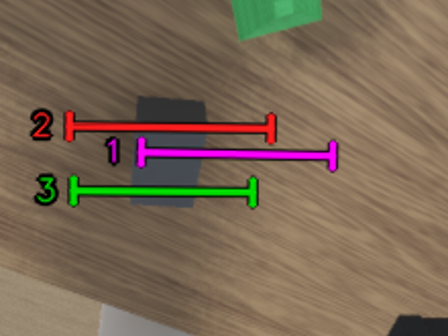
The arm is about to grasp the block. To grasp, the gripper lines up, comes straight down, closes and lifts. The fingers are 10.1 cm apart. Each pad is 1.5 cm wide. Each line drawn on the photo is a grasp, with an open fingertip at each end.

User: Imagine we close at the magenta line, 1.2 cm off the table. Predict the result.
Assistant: A finger hits the block on the way in.
